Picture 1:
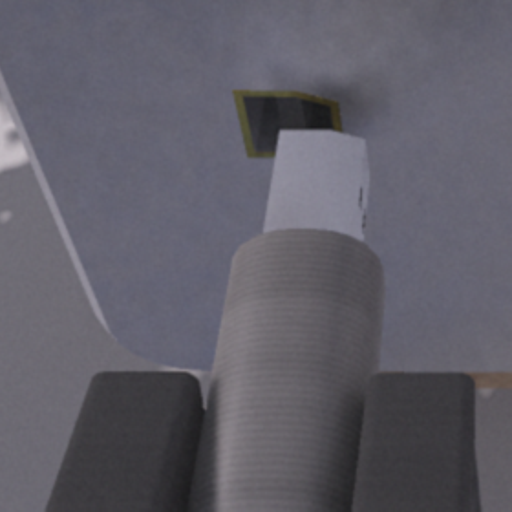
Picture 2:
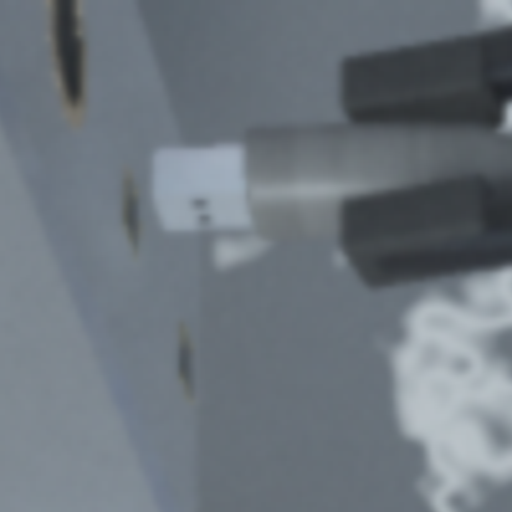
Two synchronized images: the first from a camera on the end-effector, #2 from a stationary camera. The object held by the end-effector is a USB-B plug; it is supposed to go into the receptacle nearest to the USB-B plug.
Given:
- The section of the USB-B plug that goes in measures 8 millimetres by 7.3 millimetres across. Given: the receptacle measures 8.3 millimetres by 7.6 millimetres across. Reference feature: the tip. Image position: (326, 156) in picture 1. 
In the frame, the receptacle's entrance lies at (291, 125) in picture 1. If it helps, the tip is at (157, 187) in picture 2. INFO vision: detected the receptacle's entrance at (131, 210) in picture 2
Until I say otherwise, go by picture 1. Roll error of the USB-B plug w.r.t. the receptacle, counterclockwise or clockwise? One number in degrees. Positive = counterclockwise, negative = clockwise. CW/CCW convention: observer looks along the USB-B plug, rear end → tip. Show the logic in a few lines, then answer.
Across its tip, its midline runs from (285, 155) to (367, 156)
Matched to the receptacle, that would run from (285, 155) to (367, 156)
So it's rolled about 0°
Answer: 0
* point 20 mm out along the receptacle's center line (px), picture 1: (259, 323)
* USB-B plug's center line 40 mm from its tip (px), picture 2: (474, 176)
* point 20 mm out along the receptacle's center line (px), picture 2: (290, 205)
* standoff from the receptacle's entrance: 3.1 mm
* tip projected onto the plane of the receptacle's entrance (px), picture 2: (132, 188)
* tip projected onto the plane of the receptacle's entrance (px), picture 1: (330, 128)
